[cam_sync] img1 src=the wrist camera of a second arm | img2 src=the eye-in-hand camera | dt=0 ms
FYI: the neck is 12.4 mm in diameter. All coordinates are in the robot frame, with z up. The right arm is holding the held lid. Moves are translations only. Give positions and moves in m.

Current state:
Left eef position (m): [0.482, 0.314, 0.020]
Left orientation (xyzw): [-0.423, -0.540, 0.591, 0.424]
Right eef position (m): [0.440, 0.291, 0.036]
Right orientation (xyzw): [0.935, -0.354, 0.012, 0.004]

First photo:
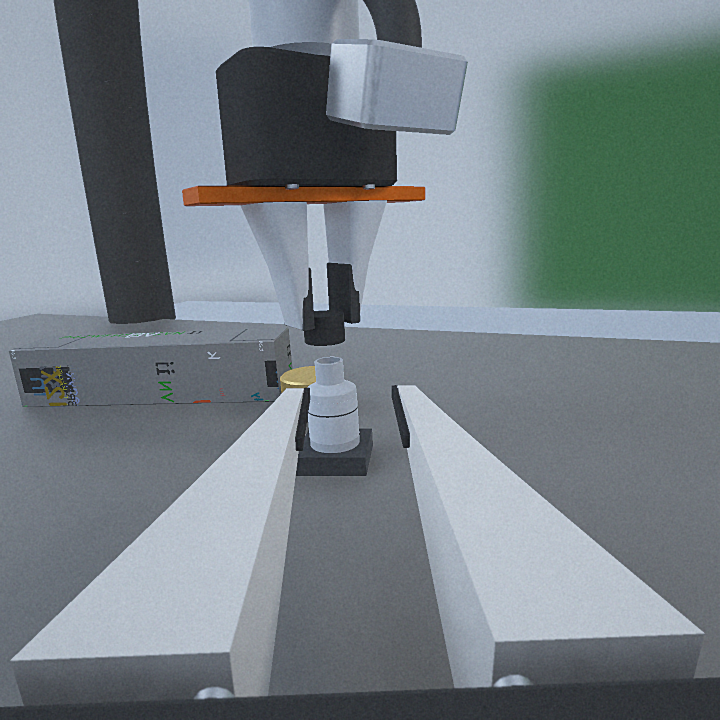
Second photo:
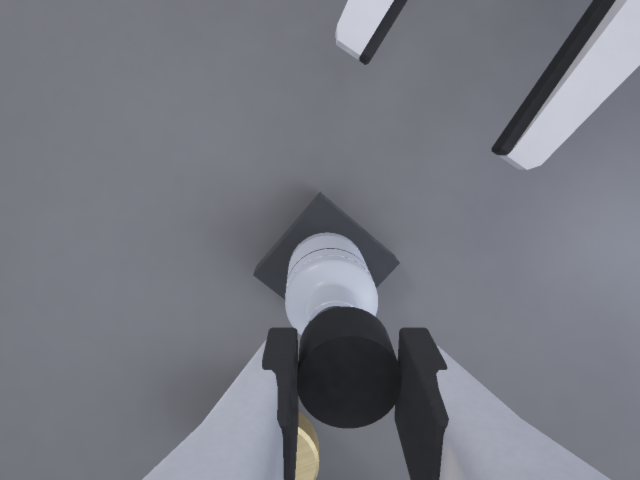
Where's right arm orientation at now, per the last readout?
[0.935, -0.354, 0.012, 0.004]

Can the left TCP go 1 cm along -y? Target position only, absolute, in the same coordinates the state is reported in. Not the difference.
[0.482, 0.304, 0.020]
